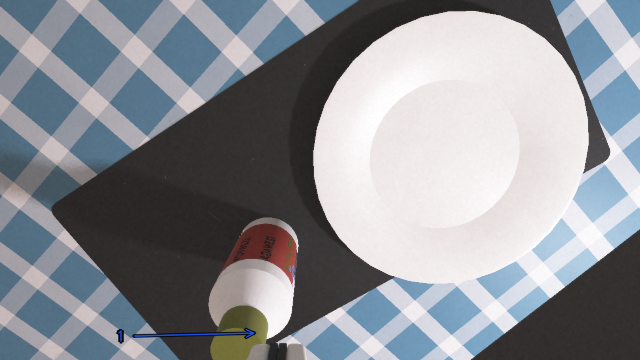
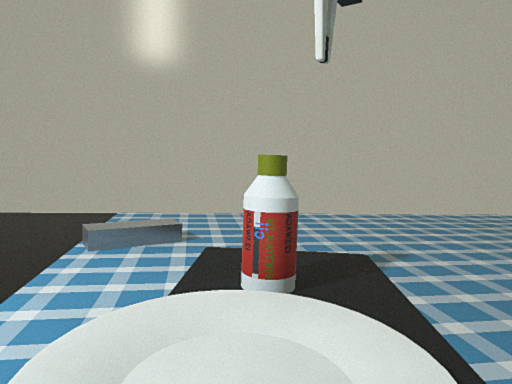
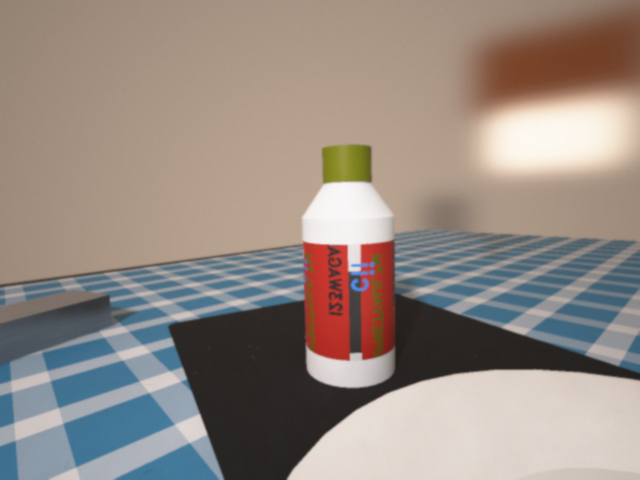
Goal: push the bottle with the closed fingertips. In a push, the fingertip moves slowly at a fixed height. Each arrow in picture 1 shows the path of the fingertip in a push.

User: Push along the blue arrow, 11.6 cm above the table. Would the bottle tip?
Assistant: Yes.
